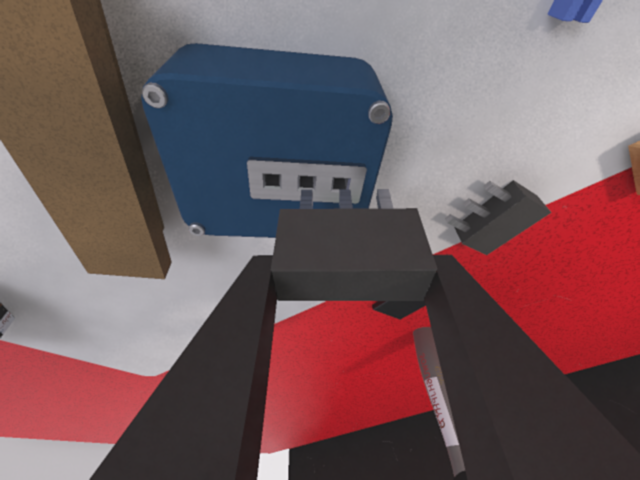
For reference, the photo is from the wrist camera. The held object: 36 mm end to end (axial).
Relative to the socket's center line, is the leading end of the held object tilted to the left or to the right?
right
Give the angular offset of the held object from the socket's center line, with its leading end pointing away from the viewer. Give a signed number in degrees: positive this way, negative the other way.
1
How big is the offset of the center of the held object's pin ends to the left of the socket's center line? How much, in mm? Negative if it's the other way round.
-12.4
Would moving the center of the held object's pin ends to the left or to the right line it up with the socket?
left
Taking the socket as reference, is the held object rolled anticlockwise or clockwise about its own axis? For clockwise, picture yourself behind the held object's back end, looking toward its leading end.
anticlockwise
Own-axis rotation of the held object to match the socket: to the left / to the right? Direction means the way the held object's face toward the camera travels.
right
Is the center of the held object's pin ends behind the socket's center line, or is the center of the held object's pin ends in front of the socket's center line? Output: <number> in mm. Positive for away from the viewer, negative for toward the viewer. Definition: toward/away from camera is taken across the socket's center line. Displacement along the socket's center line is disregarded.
-2.4
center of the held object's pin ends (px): [344, 193]
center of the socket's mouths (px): [306, 183]
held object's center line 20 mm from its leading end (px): [348, 239]
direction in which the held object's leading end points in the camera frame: [0.01, -0.73, 0.68]
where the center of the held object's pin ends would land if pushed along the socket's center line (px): [342, 175]
